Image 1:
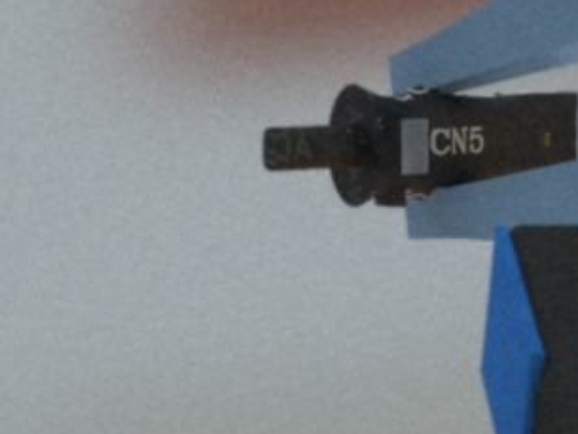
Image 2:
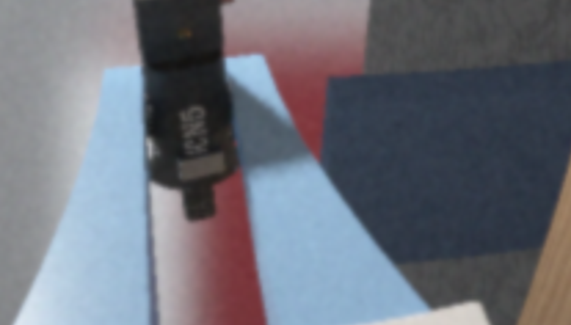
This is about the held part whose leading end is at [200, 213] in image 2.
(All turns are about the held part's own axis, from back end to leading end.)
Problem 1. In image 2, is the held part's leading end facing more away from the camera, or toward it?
Away
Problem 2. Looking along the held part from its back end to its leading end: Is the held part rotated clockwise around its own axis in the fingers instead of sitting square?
No
